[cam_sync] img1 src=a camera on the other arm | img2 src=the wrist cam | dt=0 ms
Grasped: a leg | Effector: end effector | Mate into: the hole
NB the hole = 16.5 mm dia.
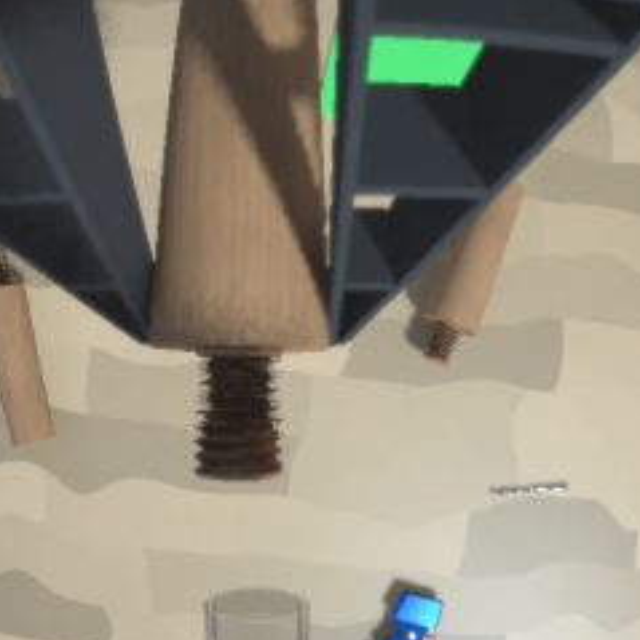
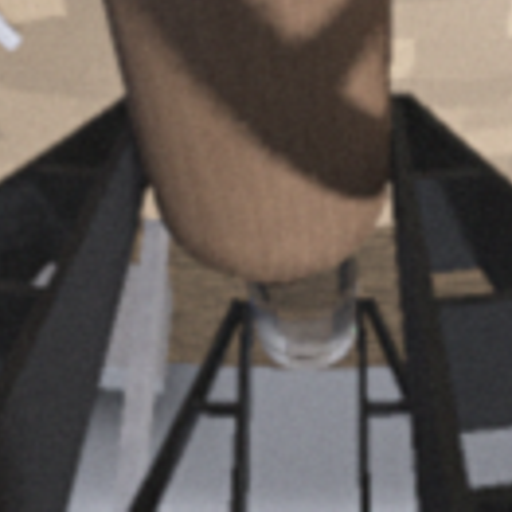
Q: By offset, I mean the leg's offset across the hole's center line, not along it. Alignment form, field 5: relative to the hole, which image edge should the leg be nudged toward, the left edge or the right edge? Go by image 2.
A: Right edge
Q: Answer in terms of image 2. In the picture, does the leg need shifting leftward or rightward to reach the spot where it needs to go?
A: It needs shifting rightward.
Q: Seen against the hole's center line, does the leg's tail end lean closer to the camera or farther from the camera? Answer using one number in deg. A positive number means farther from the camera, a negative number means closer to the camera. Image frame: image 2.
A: 1
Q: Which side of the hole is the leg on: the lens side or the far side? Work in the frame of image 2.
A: the lens side
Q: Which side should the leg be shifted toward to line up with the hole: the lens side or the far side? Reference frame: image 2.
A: the far side
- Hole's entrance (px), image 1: (256, 604)
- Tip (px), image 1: (238, 474)
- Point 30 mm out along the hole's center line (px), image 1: (255, 449)
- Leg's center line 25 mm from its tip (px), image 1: (239, 331)
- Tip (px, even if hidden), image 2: (277, 243)
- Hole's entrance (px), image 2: (301, 273)
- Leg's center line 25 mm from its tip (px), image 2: (268, 170)
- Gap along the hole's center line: 2.6 cm
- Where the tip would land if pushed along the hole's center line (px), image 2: (285, 298)
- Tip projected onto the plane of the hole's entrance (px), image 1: (240, 613)
